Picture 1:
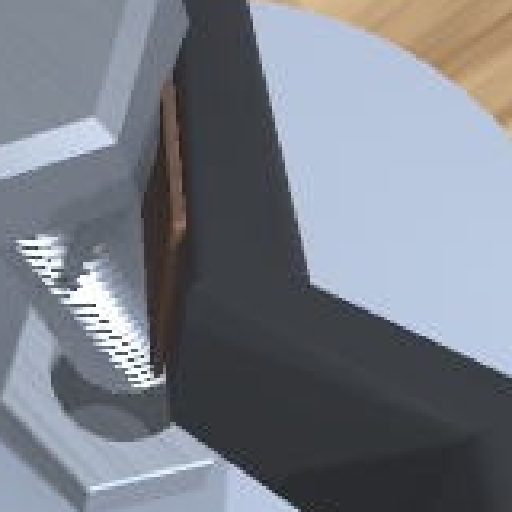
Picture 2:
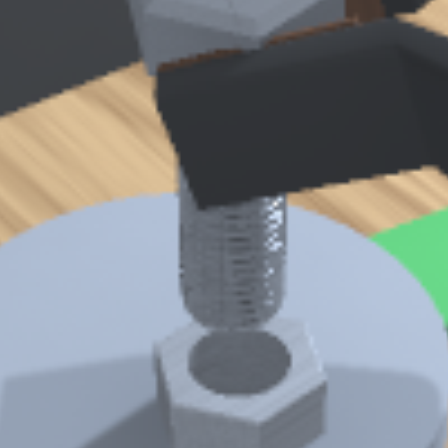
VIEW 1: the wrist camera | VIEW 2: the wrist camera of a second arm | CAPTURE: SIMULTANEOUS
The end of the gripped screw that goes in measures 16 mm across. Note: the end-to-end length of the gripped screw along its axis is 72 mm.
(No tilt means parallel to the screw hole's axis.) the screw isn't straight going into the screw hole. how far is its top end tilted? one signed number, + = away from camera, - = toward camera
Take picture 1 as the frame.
-5°
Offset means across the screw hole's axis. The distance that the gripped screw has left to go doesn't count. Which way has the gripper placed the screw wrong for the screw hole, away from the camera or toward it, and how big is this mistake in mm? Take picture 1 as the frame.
Away from the camera, 1 mm.
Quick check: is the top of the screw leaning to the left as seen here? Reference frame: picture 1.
Yes.
